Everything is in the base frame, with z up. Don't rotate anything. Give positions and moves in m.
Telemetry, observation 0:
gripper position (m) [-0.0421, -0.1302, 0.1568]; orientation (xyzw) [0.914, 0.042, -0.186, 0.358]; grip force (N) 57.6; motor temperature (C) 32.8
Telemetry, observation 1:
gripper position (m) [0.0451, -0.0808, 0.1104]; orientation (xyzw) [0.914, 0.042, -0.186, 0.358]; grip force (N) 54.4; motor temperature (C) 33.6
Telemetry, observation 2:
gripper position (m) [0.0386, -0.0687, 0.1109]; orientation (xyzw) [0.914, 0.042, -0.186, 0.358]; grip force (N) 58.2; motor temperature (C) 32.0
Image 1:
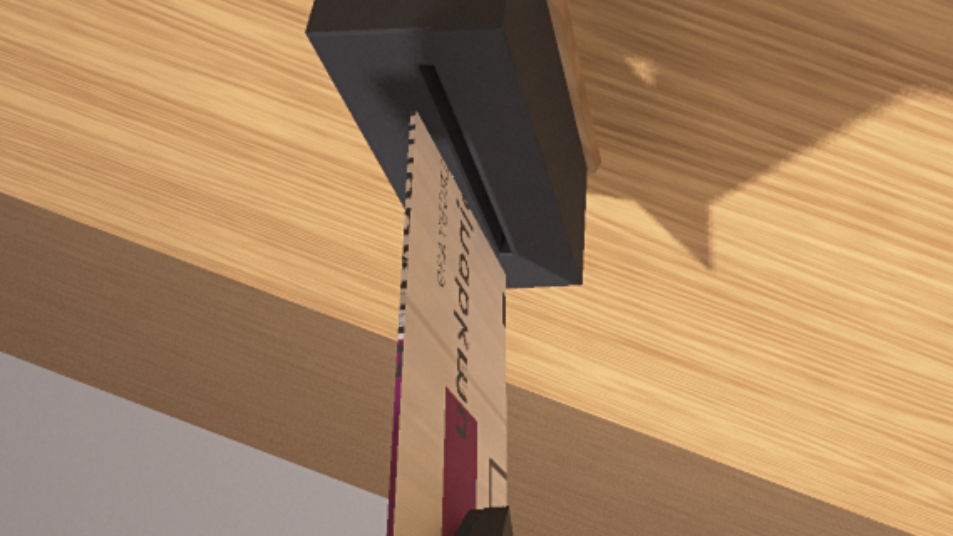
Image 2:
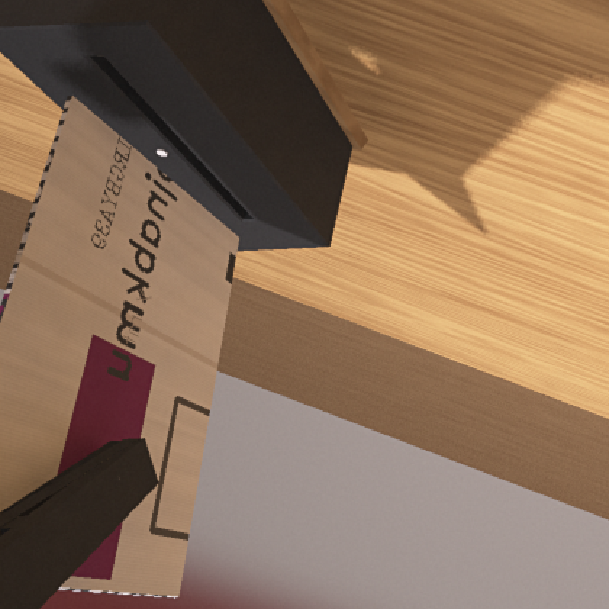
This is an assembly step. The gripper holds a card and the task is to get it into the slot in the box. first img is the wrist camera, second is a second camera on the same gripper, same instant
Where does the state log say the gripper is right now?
[0.0386, -0.0687, 0.1109]
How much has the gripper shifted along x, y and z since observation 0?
[0.0807, 0.0615, -0.0459]
